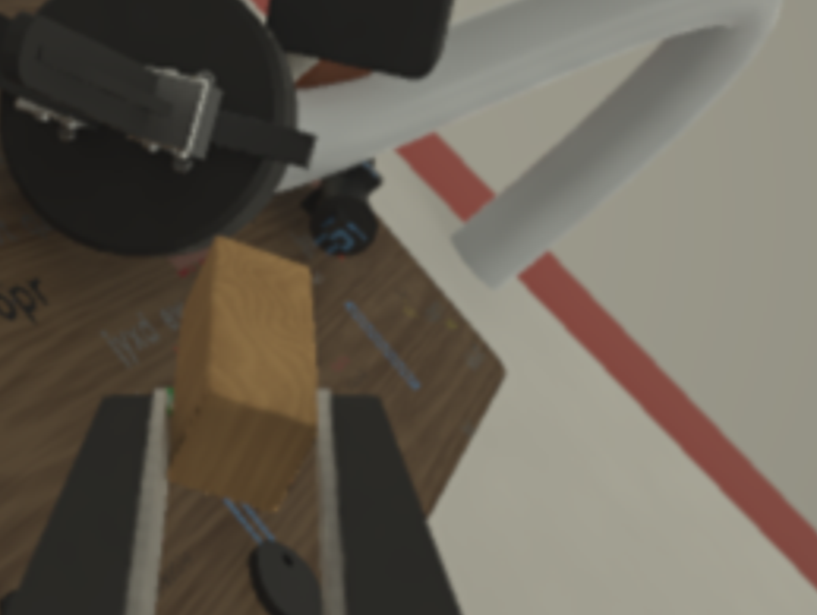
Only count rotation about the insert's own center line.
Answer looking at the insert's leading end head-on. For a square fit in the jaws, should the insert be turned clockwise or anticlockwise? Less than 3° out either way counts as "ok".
clockwise
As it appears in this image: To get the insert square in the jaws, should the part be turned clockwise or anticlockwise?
anticlockwise
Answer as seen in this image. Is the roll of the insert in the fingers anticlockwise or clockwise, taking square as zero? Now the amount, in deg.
22° clockwise
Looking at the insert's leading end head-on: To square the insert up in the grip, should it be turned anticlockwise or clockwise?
clockwise
